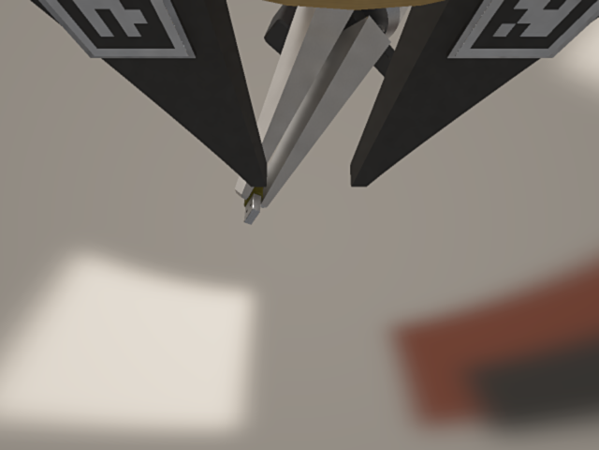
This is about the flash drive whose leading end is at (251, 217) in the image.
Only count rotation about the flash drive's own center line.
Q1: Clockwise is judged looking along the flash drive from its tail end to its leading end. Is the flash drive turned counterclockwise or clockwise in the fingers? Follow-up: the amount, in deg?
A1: Clockwise, 9 degrees
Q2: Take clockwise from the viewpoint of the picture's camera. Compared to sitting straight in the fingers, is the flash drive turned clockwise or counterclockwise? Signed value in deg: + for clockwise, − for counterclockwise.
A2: -9
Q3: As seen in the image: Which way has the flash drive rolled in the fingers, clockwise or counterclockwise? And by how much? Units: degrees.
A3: Counterclockwise, 9 degrees
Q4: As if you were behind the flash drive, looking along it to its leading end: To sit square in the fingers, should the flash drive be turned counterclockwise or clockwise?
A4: Counterclockwise
